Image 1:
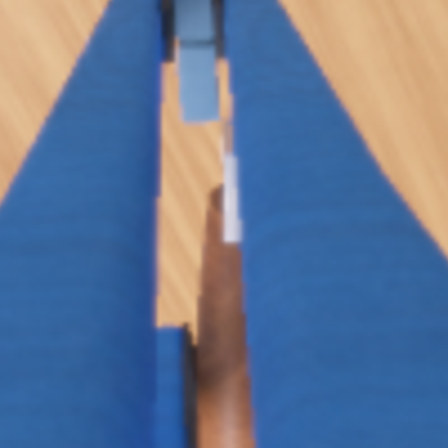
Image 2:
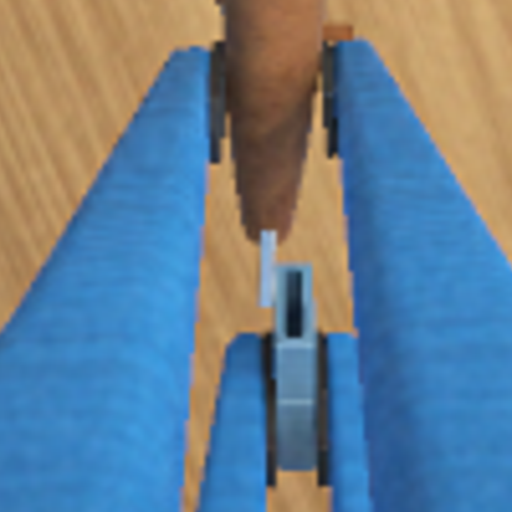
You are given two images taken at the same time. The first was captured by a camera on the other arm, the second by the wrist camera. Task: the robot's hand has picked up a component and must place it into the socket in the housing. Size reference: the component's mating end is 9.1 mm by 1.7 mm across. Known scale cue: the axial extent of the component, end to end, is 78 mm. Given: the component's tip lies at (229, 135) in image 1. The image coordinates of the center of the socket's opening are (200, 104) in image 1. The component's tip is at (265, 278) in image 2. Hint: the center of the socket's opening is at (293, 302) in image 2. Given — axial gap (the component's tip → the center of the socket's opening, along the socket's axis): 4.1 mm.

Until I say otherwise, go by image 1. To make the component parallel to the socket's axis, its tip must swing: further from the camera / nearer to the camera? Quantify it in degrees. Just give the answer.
Further, 6.5°
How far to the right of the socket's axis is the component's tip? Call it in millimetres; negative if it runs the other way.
+3.2
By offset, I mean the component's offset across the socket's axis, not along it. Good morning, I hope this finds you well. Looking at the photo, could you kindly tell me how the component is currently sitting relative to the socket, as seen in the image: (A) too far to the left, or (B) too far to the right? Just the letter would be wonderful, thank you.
B
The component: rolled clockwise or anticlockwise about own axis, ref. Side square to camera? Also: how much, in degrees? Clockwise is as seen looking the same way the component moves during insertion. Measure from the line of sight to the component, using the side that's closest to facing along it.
Unclear from this view: probably between 21.0° clockwise and 8.0° anticlockwise. A closer look or another angle would help.
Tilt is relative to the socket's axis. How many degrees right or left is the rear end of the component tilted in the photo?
2.2° left.
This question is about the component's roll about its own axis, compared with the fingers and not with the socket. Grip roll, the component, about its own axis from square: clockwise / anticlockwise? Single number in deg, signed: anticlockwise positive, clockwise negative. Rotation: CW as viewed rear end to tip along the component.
0.0
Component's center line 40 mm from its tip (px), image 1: (238, 428)
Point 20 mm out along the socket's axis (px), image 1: (212, 263)
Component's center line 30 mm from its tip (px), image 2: (271, 68)
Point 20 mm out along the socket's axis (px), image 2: (291, 182)
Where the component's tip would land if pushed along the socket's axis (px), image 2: (265, 302)
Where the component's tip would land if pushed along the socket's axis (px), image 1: (227, 103)
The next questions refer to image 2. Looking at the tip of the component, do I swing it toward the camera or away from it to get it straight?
Away
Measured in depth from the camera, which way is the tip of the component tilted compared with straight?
Toward the camera
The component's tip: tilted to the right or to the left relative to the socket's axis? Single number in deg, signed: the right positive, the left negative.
-2.3
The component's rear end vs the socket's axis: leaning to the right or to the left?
Right
